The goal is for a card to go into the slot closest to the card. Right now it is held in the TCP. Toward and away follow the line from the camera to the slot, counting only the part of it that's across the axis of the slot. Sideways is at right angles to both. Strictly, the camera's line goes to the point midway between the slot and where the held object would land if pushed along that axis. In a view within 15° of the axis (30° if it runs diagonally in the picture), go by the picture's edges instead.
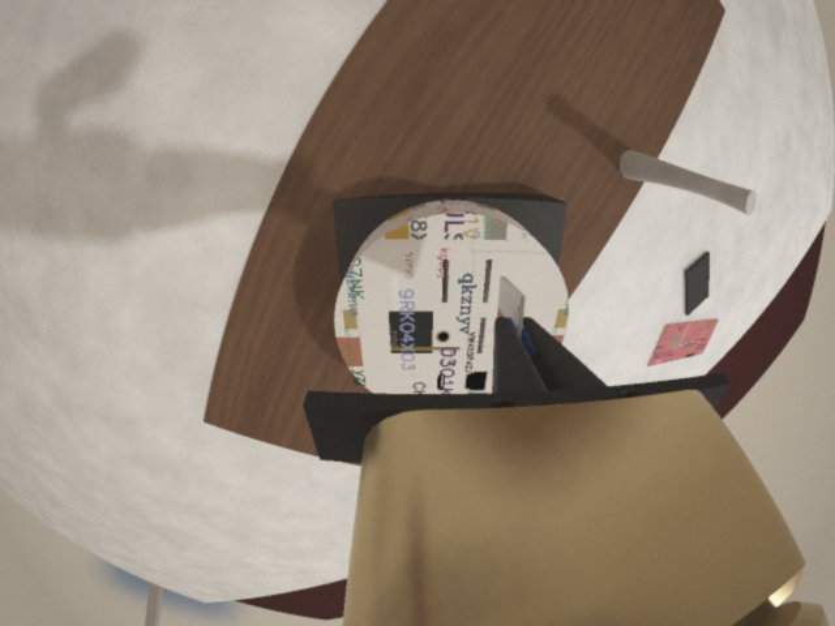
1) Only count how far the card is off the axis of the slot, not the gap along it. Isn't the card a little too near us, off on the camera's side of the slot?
Yes
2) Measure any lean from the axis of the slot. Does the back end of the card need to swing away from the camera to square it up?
Yes
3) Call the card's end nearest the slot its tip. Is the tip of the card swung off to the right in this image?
No.
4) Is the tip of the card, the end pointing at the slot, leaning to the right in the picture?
No
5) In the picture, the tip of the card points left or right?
left
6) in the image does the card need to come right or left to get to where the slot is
left
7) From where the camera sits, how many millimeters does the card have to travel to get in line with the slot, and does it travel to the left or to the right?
1.7 mm, to the left
